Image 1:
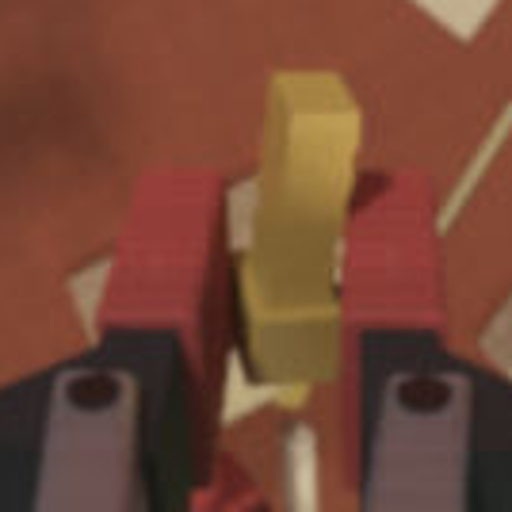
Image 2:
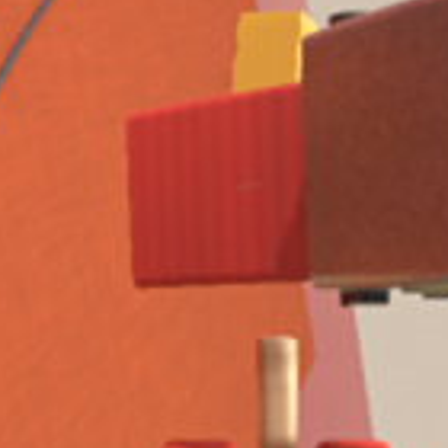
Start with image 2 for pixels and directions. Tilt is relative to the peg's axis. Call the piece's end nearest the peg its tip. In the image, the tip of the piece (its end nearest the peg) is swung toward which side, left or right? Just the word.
left

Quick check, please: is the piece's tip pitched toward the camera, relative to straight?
Yes

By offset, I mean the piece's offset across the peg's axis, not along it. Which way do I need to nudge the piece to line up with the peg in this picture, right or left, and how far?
Right, 2.4 mm

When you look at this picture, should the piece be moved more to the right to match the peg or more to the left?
right
